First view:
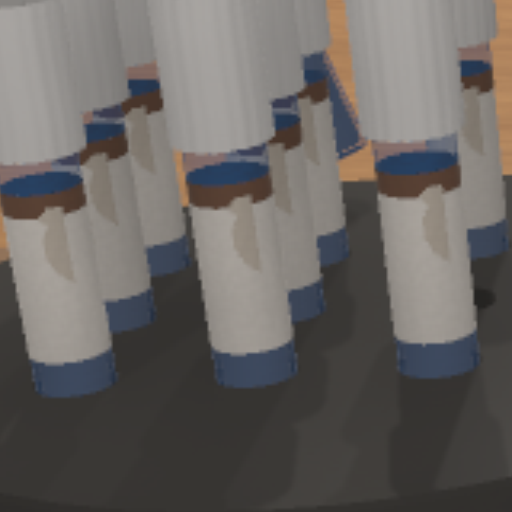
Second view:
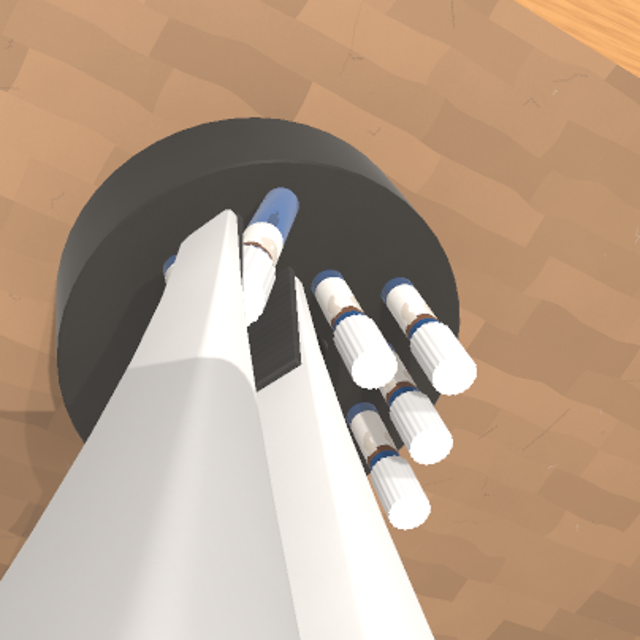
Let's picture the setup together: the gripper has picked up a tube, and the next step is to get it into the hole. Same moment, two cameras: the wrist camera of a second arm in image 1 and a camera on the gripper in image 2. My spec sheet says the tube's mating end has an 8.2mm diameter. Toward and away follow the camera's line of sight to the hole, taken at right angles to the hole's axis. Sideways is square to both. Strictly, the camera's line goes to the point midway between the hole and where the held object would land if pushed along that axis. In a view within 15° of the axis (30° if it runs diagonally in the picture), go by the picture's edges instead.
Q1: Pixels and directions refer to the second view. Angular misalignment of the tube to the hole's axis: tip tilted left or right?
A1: Right

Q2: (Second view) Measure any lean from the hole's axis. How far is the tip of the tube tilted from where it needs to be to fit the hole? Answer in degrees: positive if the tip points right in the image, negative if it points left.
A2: +12°

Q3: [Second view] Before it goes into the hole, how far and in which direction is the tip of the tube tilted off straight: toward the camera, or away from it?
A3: 17° away from the camera

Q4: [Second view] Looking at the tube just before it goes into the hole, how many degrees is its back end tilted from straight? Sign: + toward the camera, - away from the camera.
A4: +17°

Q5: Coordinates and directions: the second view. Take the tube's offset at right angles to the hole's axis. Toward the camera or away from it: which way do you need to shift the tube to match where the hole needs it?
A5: Away

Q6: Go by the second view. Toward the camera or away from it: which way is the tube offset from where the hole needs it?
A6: Toward
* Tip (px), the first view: (339, 157)
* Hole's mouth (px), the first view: (457, 300)
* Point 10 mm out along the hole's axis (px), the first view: (448, 212)
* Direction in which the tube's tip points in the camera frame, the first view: [0.40, 0.87, 0.28]
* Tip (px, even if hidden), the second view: (281, 204)
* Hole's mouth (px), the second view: (311, 350)
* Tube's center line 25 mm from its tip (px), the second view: (268, 230)
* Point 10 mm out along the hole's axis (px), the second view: (321, 370)
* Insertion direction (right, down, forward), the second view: [-0.17, -0.43, 0.89]
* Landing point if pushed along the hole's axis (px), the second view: (276, 195)
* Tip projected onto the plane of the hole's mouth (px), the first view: (344, 199)
